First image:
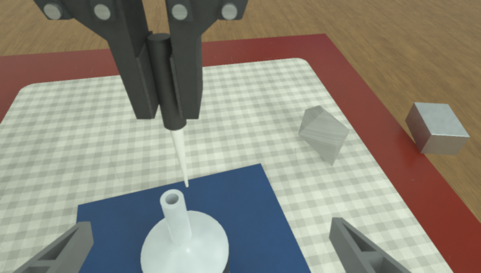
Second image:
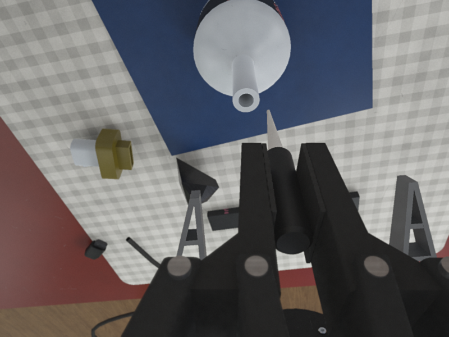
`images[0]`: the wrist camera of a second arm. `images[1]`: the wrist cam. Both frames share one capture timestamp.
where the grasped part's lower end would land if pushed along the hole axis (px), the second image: (266, 99)
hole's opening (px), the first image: (171, 198)
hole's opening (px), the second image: (246, 100)
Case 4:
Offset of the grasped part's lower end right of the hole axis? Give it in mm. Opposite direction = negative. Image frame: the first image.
9.4
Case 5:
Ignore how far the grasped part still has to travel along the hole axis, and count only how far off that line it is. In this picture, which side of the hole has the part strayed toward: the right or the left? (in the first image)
It has strayed toward the right.
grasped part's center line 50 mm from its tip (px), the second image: (280, 174)
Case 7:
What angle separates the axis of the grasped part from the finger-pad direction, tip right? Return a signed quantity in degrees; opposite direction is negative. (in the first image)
1
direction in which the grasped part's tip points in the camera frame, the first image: [0.02, 0.79, 0.61]
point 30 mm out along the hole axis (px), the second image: (249, 136)
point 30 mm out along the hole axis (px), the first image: (162, 163)
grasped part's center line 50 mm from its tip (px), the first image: (172, 106)
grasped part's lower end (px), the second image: (268, 110)
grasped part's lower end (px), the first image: (187, 186)
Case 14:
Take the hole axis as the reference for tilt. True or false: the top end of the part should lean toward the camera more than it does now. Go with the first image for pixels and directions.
True
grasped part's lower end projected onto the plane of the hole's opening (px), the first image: (189, 197)
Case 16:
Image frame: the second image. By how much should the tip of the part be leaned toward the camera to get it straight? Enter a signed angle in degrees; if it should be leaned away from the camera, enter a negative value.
6°
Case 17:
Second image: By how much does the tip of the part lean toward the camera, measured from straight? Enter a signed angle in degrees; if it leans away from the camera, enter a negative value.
-6°
